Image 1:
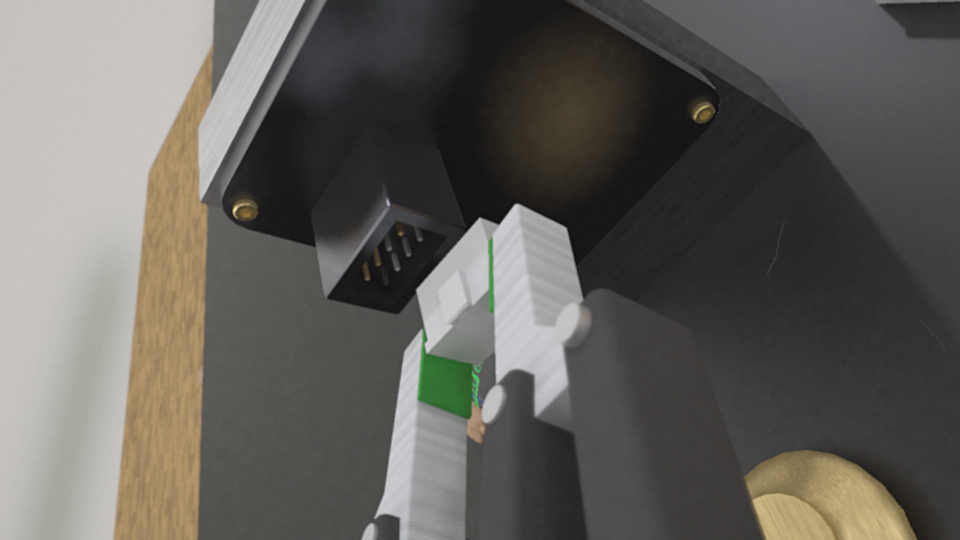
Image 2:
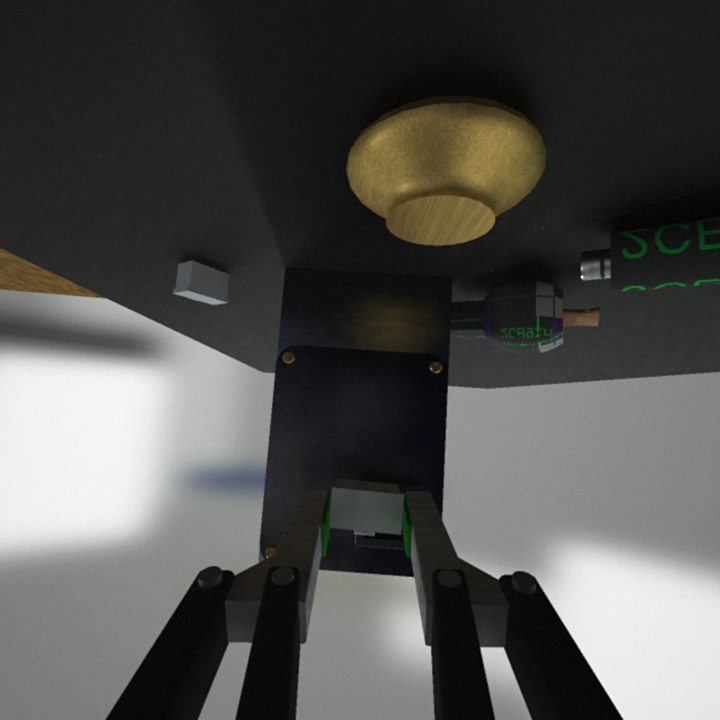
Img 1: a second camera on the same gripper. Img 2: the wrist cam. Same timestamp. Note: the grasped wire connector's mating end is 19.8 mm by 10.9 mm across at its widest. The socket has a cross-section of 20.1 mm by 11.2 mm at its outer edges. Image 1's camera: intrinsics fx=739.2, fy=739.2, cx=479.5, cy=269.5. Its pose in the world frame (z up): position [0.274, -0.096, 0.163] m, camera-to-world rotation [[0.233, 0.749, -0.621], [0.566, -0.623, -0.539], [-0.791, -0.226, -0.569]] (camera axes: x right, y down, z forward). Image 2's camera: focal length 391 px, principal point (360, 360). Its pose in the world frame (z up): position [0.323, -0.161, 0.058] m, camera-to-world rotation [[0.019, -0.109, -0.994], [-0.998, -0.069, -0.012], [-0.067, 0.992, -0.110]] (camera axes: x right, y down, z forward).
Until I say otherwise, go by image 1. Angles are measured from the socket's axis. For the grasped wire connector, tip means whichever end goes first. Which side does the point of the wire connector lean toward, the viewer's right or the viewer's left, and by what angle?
The viewer's right, 2°

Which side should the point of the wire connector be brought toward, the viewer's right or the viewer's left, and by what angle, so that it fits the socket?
The viewer's left, 2°

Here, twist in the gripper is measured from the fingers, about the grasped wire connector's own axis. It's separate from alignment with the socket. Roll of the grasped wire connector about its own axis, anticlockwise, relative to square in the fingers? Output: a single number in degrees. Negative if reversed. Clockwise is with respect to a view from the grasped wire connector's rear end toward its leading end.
-5

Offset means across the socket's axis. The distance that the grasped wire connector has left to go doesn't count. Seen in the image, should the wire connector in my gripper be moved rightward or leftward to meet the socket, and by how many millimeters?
Leftward, 13.5 mm

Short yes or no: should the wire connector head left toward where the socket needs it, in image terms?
Yes

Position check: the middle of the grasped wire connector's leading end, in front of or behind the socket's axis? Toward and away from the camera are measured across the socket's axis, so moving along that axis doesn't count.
in front

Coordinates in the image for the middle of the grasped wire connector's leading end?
(471, 262)

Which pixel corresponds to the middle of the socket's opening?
(395, 265)

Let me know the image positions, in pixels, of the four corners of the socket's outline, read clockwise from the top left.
(396, 220), (448, 236), (393, 305), (343, 293)

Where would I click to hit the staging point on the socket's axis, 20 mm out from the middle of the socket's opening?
(416, 350)

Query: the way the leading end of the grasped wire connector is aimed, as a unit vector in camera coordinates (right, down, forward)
[-0.23, -0.73, 0.64]

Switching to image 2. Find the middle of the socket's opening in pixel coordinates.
(393, 523)

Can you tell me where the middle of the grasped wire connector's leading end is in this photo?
(365, 498)

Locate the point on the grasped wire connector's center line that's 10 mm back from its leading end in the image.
(366, 506)

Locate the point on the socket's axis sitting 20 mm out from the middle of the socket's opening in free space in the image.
(398, 544)

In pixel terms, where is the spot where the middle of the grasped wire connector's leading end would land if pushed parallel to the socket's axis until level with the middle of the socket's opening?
(365, 494)

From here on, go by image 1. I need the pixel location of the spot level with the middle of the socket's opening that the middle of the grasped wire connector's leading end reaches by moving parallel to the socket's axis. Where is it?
(463, 240)

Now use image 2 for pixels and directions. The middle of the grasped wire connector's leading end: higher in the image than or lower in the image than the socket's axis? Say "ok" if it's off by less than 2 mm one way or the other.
higher

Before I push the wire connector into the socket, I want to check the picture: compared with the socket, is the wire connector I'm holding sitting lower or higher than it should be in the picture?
higher
